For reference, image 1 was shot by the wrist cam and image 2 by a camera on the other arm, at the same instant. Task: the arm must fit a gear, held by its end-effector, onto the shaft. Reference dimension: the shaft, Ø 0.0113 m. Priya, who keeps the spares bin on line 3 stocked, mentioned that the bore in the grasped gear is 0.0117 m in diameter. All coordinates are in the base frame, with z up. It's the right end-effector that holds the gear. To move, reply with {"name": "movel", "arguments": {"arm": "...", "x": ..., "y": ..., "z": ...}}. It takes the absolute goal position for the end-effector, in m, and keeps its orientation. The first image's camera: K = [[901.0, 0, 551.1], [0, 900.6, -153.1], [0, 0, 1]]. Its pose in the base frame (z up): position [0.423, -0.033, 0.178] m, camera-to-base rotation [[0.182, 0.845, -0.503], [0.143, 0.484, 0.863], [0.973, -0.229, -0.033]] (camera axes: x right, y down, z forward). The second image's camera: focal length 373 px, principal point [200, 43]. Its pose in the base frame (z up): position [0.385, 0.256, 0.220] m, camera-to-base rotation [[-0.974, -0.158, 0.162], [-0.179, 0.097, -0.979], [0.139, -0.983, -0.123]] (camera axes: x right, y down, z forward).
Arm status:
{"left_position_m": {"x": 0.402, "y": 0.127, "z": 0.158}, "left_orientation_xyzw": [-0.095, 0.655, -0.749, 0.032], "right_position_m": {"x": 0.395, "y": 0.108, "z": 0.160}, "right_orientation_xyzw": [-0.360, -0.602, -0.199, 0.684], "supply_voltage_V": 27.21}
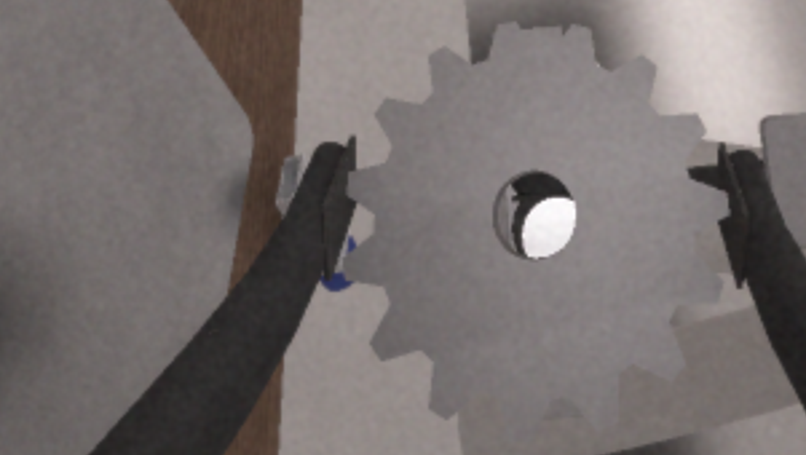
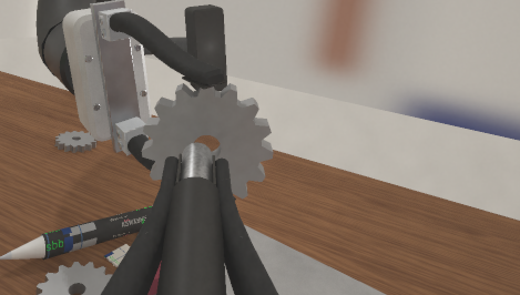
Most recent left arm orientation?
[-0.095, 0.655, -0.749, 0.032]
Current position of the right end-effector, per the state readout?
{"x": 0.395, "y": 0.108, "z": 0.160}
